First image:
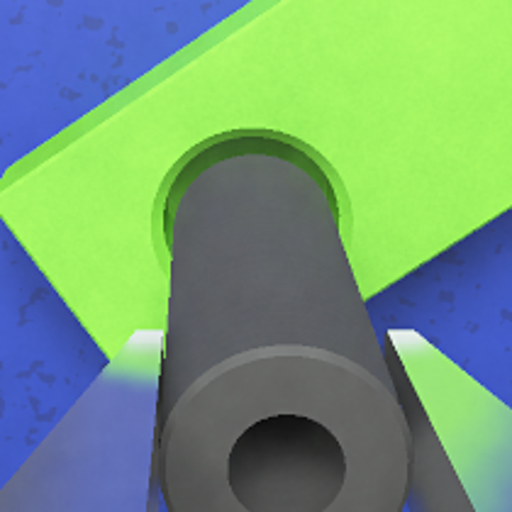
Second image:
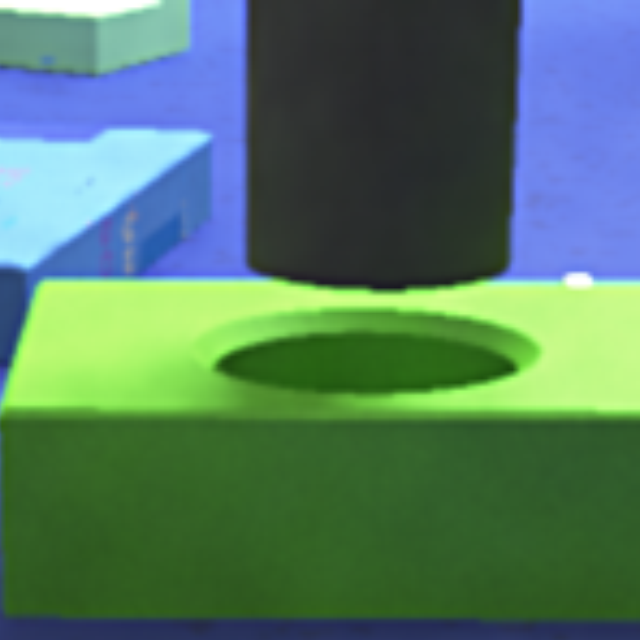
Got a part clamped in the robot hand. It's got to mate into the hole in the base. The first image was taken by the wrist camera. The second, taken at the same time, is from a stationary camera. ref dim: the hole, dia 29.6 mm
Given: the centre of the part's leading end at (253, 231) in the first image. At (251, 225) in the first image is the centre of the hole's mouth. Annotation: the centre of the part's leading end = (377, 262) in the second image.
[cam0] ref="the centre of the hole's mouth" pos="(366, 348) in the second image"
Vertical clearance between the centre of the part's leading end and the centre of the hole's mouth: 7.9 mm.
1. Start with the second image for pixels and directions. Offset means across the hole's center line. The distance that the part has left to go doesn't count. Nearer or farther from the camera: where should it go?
nearer
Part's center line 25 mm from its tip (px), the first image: (262, 295)
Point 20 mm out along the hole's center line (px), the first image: (257, 272)
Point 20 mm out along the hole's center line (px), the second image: (370, 133)
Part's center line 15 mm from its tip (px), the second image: (381, 98)
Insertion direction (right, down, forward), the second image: [0.00, 0.89, 0.46]
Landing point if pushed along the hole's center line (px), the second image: (375, 344)
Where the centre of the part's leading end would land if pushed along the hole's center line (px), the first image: (251, 215)
